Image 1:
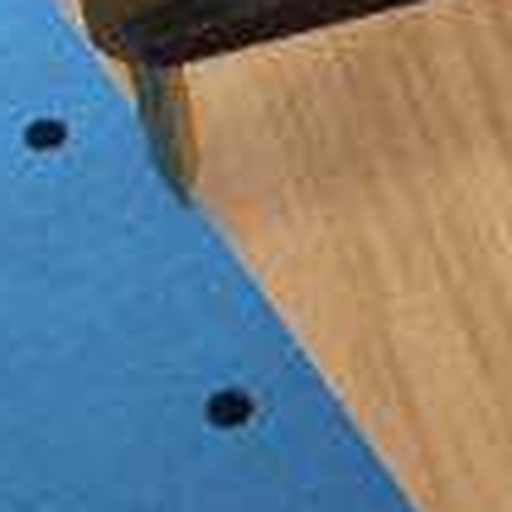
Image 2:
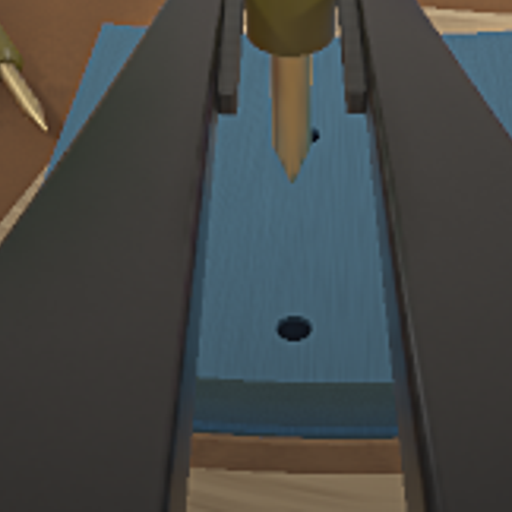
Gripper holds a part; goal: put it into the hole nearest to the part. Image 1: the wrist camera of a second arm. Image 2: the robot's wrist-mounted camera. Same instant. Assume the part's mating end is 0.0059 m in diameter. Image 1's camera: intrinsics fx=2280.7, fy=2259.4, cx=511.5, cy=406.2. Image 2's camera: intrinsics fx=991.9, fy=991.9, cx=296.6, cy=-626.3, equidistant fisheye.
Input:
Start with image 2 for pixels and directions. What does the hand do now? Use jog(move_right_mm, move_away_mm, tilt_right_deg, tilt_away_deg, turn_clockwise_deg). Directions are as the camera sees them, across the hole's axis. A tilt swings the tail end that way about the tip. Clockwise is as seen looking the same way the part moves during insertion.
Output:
jog(0.0, 0.0, 0, 0, 0)
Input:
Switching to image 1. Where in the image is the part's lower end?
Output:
[186, 206]
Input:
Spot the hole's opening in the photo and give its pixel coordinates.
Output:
[229, 408]
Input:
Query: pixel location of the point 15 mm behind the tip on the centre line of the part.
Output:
[167, 123]
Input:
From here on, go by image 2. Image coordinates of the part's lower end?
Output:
[292, 180]
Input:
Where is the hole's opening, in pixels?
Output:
[293, 328]
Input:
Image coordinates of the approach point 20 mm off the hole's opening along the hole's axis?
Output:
[293, 267]
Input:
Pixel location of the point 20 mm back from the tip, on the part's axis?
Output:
[291, 91]
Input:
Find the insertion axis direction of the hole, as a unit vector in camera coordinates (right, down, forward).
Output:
[0.00, 1.00, -0.01]
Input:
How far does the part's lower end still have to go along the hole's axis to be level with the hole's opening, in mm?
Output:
43.4 mm
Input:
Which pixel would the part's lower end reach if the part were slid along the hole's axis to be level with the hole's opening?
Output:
[293, 328]
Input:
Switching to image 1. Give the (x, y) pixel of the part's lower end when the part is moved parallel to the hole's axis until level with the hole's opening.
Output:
[229, 408]
